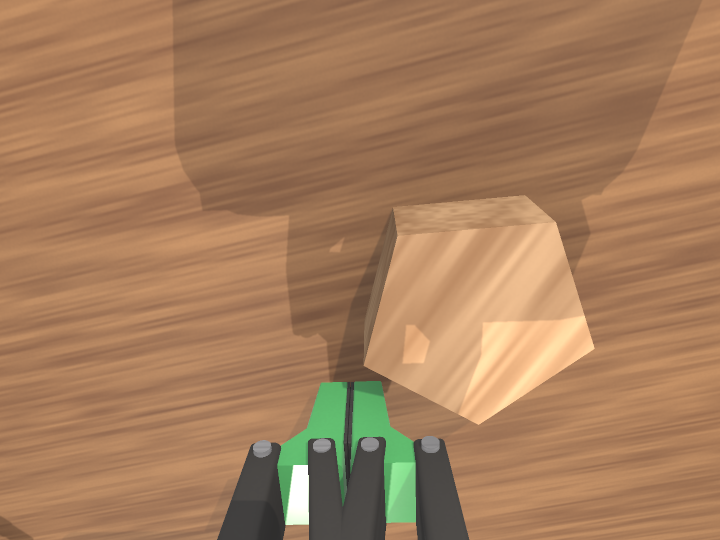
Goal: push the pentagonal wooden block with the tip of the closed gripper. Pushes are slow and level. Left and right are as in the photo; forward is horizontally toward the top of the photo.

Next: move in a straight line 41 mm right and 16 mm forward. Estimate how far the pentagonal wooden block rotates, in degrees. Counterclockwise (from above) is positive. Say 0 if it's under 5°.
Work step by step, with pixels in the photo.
The push goes from [352, 408] to [486, 366].
In the photo, it goes mostly right.
The center of mass is at [468, 302]. Projected to the push's height, it's at [466, 297].
The push's line passes below the center of mass.
Pushing right, below the center of mass, turns it counterclockwise.
Answer: 33
